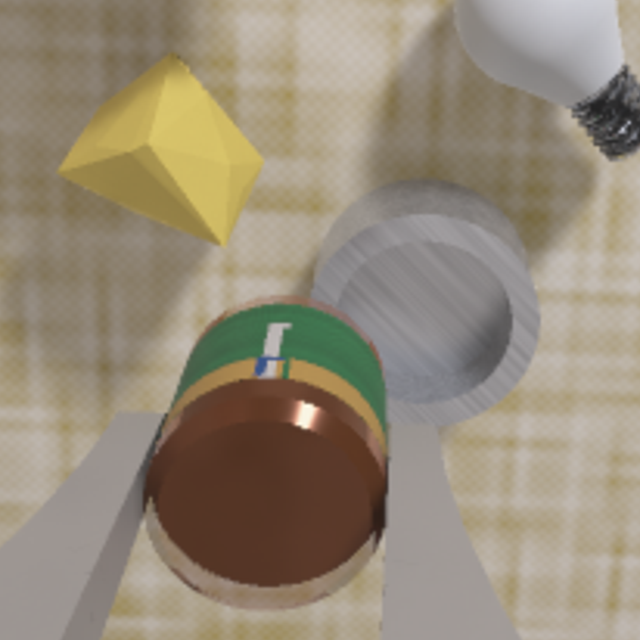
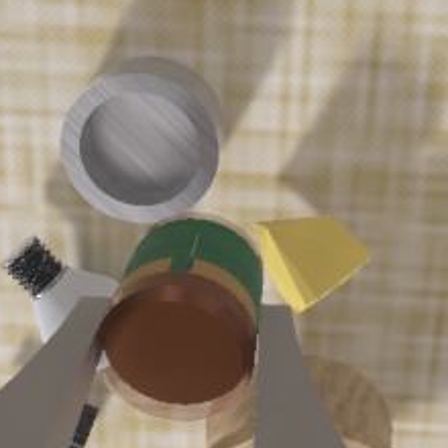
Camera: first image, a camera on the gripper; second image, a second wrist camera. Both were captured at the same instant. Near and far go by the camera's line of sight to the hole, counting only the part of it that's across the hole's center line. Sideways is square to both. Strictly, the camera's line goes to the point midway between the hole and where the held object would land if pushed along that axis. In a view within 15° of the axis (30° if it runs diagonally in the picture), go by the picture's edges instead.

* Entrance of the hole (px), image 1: (423, 324)
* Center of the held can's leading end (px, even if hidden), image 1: (286, 382)
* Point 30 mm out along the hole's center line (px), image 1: (426, 403)
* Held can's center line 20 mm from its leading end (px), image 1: (274, 453)
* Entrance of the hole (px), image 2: (139, 150)
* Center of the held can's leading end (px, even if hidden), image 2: (198, 268)
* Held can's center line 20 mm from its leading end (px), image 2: (185, 318)
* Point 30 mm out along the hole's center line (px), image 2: (115, 193)
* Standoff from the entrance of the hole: 0.0446 m
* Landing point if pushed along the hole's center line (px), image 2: (217, 190)
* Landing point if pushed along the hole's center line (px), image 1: (309, 266)

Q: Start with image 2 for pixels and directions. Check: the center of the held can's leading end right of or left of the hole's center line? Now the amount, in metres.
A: 0.0238 m right

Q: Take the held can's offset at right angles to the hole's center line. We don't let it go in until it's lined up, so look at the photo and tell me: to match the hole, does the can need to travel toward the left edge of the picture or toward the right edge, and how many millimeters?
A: Toward the left edge, 23.8 mm

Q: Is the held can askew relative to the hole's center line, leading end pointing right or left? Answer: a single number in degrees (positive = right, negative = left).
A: 0.9

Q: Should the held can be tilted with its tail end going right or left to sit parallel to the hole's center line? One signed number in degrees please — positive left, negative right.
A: -0.9

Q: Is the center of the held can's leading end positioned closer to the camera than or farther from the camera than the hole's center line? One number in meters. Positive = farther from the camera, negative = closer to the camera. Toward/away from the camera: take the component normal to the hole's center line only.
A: 0.0032

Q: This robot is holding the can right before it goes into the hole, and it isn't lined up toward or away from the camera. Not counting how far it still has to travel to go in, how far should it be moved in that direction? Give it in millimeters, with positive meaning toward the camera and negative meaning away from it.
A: +3.2 mm
